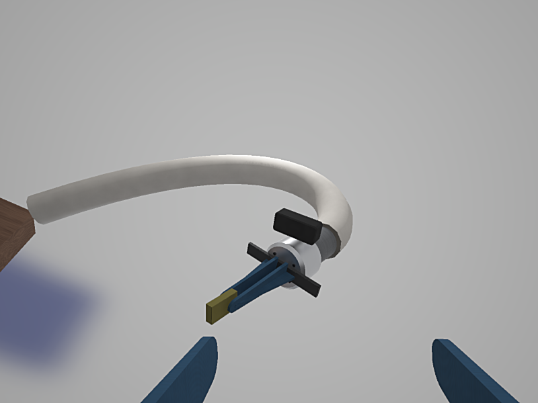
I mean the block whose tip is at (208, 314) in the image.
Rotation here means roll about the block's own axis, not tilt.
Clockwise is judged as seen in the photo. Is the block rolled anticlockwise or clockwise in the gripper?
Anticlockwise
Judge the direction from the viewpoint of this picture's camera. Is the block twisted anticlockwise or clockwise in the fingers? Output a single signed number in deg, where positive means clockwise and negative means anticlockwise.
-10
